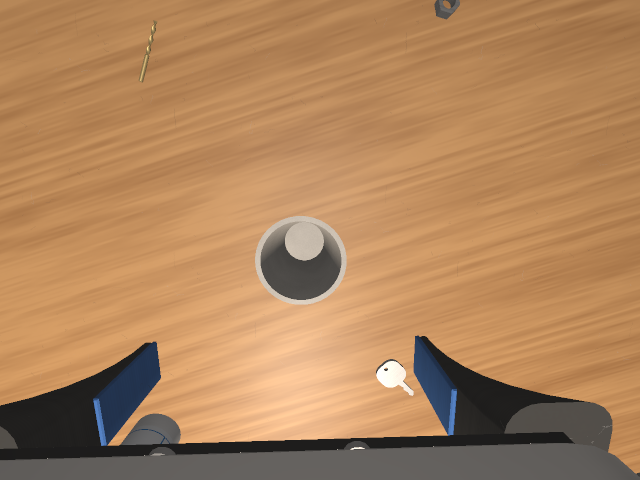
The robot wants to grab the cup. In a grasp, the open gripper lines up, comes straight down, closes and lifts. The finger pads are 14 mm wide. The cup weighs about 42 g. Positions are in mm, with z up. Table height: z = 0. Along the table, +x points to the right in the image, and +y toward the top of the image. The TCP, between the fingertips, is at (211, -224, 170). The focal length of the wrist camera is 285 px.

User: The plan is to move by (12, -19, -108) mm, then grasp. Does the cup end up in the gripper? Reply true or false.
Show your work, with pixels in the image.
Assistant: Open fingertips: (256, 296) and (378, 294)
Their height above the table: 62 mm
Way in: clear.
The fingers overlap it by 15 mm from their tips.
They only catch its edge, so the first finger pushes it aside.
Answer: false
